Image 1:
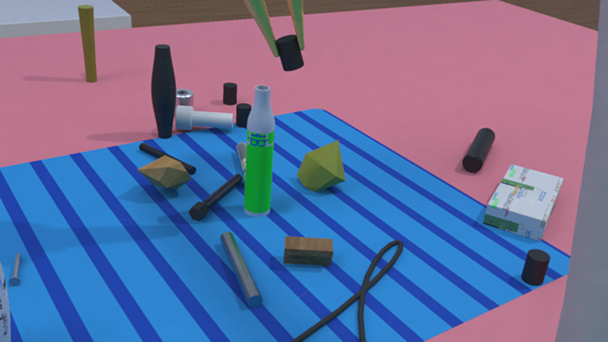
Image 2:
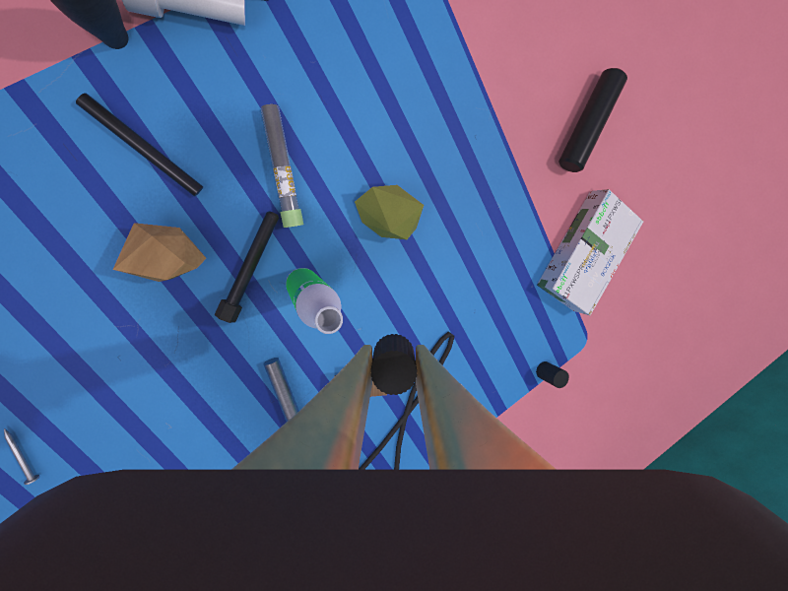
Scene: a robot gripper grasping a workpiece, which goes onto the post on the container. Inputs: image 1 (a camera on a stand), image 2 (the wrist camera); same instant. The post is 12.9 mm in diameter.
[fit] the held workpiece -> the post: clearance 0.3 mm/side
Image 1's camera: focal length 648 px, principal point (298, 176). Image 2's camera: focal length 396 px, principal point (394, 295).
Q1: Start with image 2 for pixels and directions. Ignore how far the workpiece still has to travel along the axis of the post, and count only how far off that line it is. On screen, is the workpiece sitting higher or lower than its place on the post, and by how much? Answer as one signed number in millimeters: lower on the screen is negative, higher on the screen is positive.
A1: -11 mm

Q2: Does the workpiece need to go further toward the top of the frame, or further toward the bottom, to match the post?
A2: Further toward the top
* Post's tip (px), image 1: (262, 87)
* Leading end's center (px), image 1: (293, 67)
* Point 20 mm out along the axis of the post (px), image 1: (263, 64)
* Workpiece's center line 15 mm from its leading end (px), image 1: (288, 49)
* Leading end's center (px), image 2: (393, 353)
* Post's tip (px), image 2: (329, 320)
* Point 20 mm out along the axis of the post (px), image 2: (337, 331)
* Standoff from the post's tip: 23 mm
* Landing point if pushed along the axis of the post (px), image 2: (378, 338)
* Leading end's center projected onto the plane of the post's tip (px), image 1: (291, 93)
